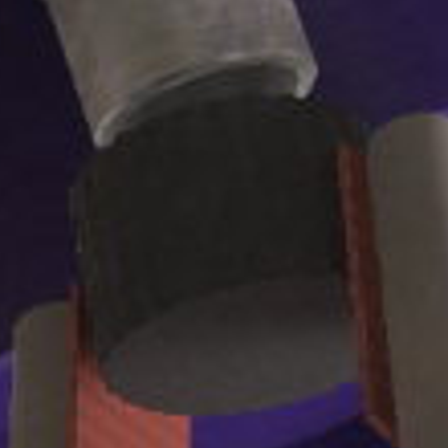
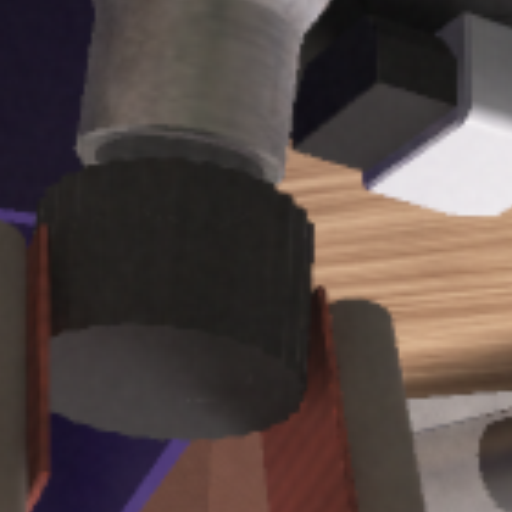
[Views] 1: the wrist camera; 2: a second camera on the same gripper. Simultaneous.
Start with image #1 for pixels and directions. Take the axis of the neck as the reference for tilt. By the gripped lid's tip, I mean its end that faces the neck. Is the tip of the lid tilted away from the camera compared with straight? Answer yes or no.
yes
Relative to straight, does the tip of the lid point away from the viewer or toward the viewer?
away
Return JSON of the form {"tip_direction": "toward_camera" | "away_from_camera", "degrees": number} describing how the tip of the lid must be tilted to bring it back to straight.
{"tip_direction": "toward_camera", "degrees": 10}
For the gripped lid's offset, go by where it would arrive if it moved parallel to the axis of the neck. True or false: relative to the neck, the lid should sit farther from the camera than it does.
True
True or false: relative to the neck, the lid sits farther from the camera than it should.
False
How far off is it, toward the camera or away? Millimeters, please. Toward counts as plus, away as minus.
+1.2 mm
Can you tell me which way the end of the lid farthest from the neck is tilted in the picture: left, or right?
Left
